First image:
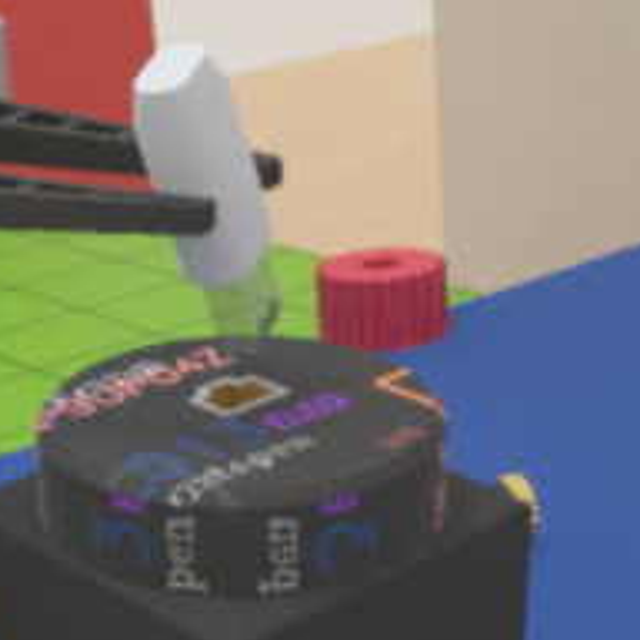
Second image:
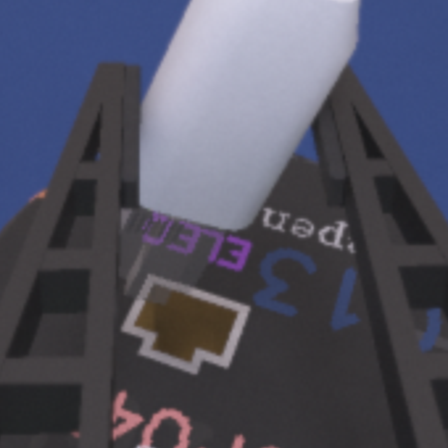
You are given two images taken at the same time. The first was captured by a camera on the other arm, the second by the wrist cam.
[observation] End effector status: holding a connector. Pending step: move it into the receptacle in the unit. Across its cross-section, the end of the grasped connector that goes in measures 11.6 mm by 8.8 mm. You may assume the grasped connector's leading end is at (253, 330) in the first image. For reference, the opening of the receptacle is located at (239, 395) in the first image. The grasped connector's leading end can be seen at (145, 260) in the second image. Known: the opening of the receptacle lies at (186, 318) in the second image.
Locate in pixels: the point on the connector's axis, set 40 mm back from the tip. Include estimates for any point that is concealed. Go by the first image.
(187, 121)
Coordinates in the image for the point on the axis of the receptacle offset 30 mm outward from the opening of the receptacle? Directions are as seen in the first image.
(236, 217)
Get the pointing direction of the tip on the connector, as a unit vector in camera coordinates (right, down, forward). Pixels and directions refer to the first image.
[0.27, 0.73, 0.63]
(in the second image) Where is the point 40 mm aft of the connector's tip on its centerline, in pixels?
(268, 30)
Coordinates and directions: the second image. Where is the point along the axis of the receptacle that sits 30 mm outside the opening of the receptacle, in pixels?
(186, 131)
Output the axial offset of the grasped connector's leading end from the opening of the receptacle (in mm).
9.6 mm
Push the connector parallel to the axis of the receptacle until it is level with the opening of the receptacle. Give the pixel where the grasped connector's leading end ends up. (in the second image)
(146, 316)
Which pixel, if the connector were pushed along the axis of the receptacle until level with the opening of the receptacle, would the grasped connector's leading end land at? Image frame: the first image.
(254, 384)
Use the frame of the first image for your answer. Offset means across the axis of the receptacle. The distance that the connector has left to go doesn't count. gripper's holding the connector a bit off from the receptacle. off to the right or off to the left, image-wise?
to the right
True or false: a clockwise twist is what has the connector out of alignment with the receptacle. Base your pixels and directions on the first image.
False
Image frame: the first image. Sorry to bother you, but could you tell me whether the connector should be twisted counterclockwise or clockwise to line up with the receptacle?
Clockwise
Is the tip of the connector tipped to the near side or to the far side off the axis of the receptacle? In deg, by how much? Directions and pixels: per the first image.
Far side, 16°
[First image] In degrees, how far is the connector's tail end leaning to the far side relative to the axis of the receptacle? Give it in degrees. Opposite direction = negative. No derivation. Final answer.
-16
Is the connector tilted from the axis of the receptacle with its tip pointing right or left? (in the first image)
Right
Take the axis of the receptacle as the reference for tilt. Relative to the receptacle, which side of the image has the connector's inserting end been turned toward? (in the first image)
Right
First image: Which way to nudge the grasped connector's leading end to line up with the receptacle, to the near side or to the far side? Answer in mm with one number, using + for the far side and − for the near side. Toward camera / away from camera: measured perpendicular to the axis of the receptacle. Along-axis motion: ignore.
-4.5
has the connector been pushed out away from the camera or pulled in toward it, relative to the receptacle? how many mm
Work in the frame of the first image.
pushed out away from the camera, 4.5 mm
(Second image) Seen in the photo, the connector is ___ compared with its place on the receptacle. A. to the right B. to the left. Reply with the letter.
B
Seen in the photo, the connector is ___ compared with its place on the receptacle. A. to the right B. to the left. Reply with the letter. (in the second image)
B
